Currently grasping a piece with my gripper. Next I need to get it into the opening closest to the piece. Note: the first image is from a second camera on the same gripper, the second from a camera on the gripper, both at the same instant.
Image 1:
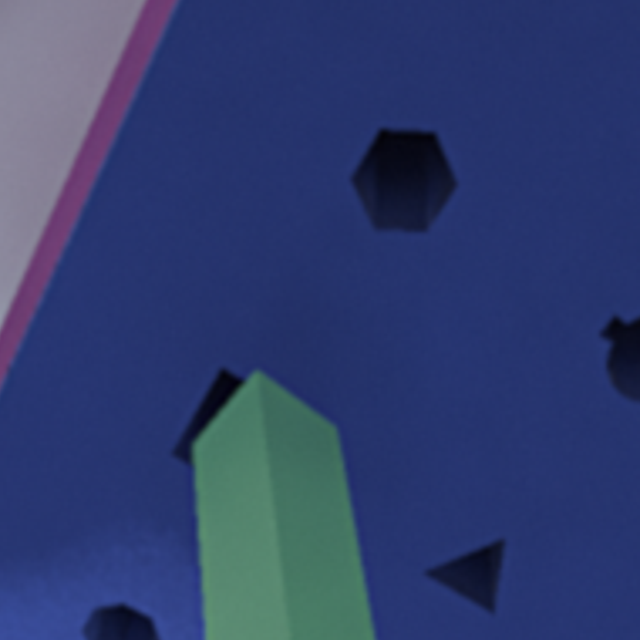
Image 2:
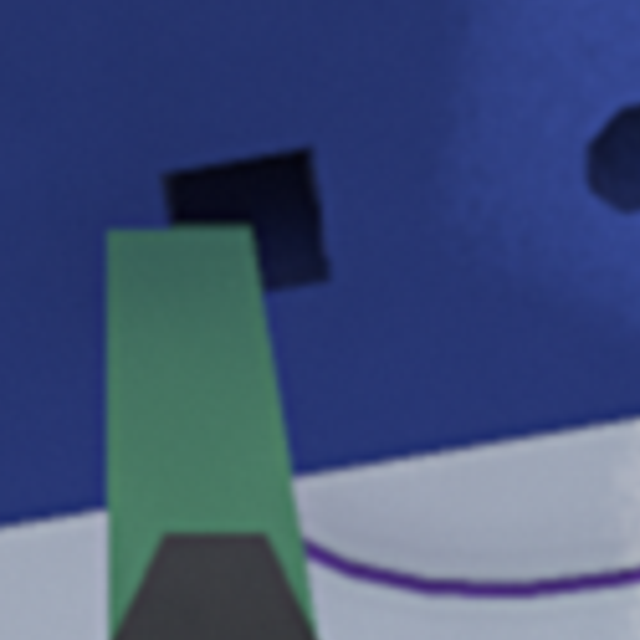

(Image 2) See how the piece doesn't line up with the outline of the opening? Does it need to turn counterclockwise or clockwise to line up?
counterclockwise
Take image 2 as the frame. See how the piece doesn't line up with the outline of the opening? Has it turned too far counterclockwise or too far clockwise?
clockwise
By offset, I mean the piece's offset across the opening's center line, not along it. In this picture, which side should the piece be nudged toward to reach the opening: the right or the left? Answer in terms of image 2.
It should be nudged toward the right.
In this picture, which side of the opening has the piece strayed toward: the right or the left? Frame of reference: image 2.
It has strayed toward the left.
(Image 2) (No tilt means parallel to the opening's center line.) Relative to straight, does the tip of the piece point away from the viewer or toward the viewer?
away
